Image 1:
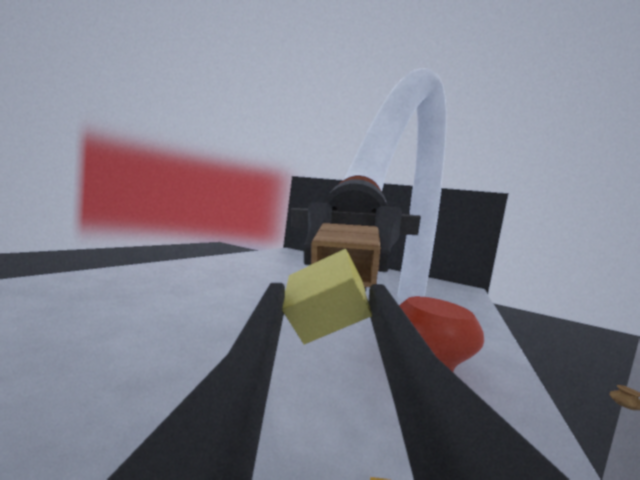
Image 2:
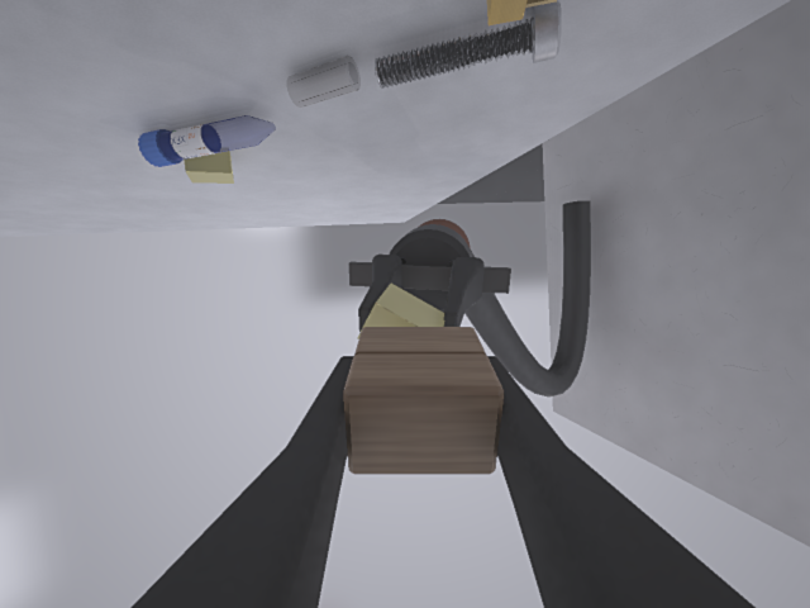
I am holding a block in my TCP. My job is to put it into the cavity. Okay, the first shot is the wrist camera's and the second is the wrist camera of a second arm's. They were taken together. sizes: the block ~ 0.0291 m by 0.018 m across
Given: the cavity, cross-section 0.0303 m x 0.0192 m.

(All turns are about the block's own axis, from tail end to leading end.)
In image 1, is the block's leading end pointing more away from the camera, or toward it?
away

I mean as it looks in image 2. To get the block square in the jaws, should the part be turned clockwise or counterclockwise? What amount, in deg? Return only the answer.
28 degrees counterclockwise
